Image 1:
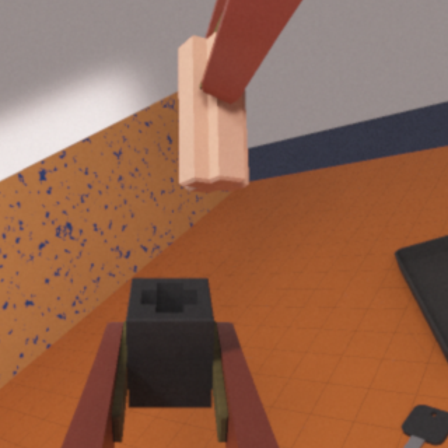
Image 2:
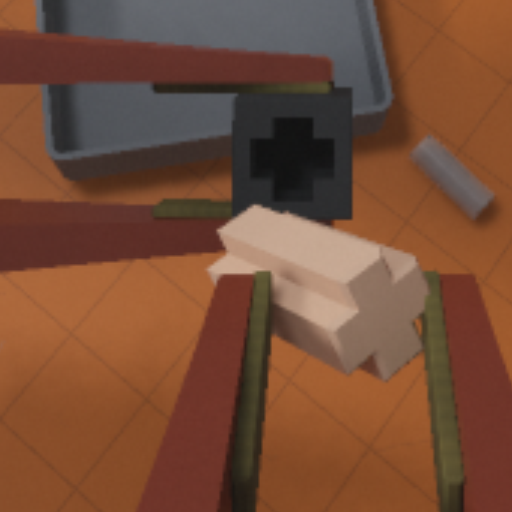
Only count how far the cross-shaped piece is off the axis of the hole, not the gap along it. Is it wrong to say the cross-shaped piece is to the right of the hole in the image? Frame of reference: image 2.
Yes
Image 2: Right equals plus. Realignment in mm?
4 mm
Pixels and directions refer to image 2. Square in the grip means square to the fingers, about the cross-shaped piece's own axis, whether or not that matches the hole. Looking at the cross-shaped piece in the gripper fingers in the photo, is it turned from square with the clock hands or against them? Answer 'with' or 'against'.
against
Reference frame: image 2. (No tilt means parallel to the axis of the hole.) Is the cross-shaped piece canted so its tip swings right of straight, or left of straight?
Left
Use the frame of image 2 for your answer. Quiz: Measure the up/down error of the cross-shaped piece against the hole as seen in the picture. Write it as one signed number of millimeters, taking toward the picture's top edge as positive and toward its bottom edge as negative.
-9 mm
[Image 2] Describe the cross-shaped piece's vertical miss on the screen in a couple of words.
Too far down
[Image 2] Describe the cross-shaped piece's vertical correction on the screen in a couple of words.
Move it up
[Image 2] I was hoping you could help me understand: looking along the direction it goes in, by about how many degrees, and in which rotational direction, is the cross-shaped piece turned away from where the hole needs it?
28° counterclockwise
